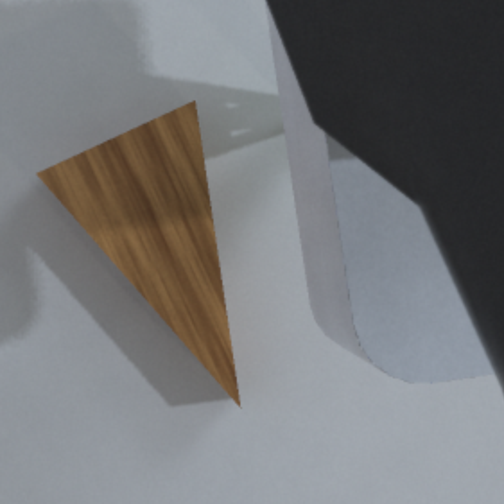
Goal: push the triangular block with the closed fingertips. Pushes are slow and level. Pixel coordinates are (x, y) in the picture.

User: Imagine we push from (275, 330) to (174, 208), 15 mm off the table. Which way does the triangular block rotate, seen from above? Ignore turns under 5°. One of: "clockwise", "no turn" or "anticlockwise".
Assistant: no turn
